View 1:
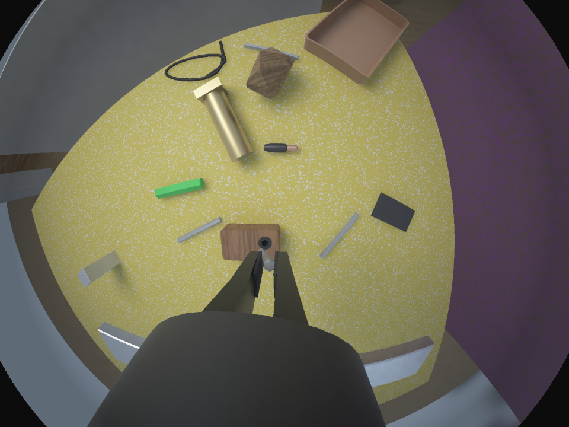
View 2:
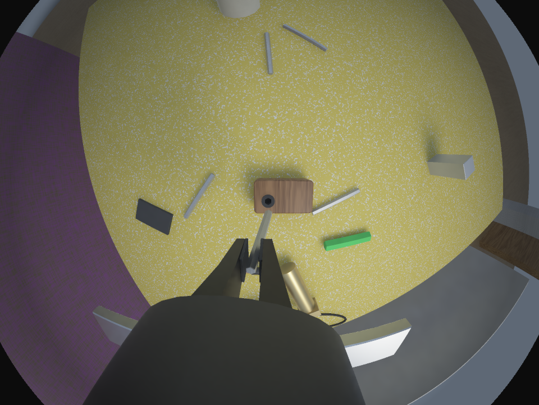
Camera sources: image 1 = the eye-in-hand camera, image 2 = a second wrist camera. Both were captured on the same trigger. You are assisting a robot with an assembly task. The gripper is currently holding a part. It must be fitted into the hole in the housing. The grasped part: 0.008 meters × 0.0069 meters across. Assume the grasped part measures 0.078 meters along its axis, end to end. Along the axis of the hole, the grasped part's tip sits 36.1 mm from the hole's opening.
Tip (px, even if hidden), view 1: (261, 251)
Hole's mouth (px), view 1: (265, 243)
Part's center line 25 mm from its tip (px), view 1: (263, 255)
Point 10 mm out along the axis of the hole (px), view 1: (264, 246)
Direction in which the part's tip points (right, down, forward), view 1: [-0.17, 0.09, 0.98]
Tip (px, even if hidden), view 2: (268, 212)
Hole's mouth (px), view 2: (268, 201)
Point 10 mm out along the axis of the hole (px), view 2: (268, 203)
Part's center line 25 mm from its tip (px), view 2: (264, 227)
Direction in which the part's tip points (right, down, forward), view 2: [0.17, -0.46, 0.87]
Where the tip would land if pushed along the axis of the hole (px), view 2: (268, 205)
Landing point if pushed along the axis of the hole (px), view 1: (264, 239)
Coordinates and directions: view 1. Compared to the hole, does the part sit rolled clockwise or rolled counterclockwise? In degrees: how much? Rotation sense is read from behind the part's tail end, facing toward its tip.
Unclear from this view: somewhere between 6° clockwise and 30° counterclockwise. I'd look again from closer, or from another side.
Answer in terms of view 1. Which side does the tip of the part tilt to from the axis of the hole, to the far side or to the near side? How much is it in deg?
19° to the far side
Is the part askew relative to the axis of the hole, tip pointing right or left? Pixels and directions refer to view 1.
Left
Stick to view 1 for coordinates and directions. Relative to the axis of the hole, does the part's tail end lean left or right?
Right
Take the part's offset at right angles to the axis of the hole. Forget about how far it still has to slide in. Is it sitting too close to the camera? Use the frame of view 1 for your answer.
Yes
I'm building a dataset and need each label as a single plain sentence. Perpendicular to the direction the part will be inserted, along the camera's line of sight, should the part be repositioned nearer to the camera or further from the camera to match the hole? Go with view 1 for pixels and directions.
It should be repositioned further from the camera.
